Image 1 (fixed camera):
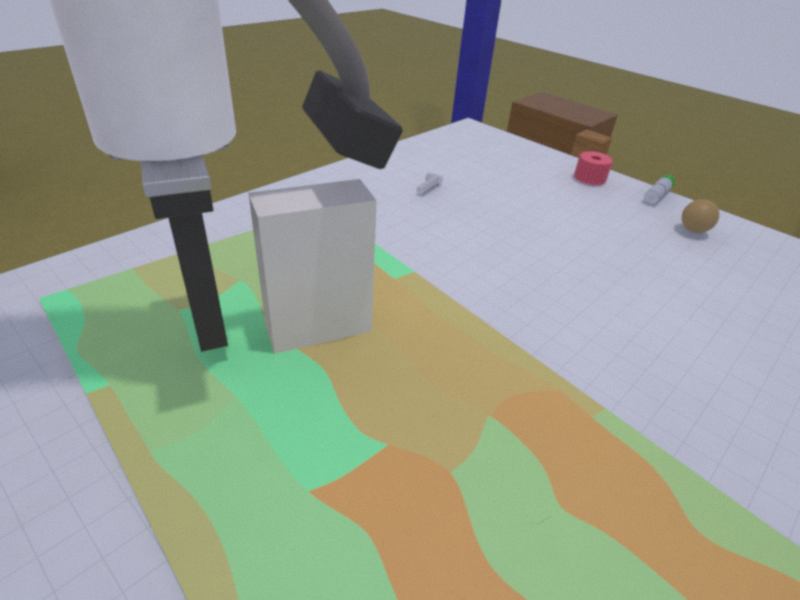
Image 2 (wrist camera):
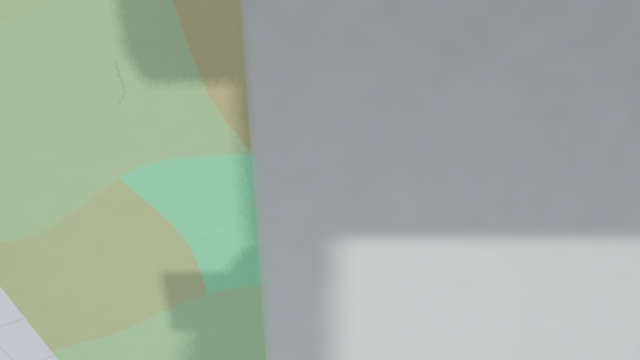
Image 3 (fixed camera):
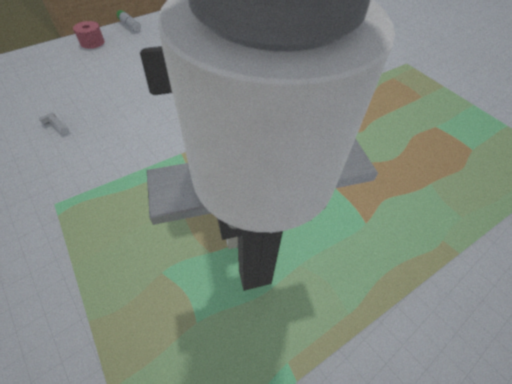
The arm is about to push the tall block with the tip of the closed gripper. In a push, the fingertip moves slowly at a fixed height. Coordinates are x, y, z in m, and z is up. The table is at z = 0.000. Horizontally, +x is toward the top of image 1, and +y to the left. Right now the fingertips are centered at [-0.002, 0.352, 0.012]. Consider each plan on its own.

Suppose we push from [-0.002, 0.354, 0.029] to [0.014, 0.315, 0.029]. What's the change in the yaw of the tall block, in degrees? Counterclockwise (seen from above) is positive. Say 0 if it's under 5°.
0

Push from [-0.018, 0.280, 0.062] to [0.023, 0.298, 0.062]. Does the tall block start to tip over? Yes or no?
Yes

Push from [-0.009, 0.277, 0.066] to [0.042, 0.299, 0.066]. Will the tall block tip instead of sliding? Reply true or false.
true

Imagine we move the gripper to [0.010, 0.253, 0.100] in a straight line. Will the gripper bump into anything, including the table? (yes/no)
yes

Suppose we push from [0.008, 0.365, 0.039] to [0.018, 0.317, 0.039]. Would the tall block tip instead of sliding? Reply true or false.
false

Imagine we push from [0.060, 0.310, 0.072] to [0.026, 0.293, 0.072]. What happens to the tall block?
It starts to tip over.

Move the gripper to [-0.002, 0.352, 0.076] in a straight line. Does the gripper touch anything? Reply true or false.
false

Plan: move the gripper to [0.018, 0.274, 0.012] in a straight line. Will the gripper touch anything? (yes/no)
yes
